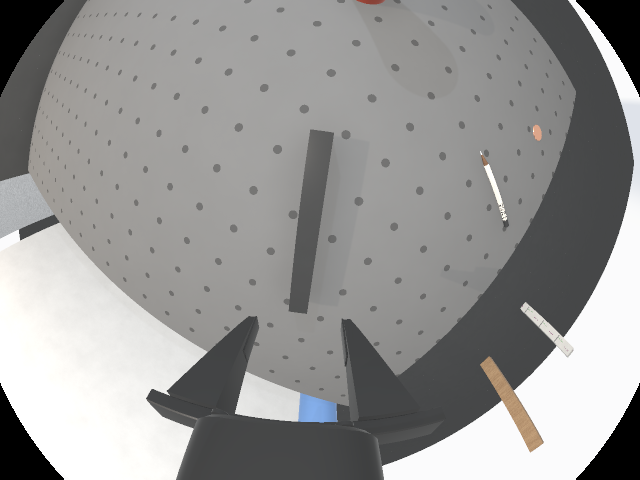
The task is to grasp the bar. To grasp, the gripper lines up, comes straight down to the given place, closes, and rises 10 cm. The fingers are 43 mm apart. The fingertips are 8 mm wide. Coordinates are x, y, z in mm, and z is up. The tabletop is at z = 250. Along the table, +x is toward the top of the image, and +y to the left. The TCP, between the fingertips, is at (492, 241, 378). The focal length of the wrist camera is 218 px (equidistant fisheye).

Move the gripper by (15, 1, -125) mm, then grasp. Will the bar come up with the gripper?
Yes.

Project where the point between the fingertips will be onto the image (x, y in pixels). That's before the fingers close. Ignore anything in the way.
(308, 227)
